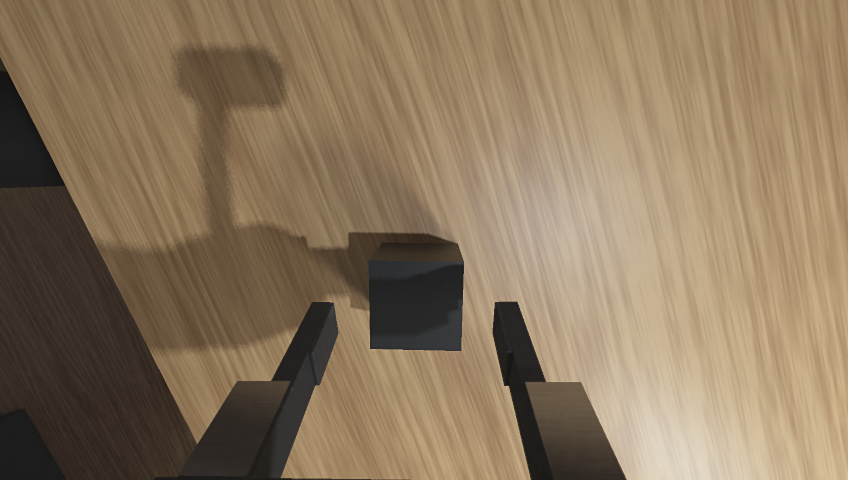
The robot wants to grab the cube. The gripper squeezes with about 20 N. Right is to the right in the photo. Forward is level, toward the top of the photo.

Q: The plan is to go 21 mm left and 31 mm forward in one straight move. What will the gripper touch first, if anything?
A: Nothing
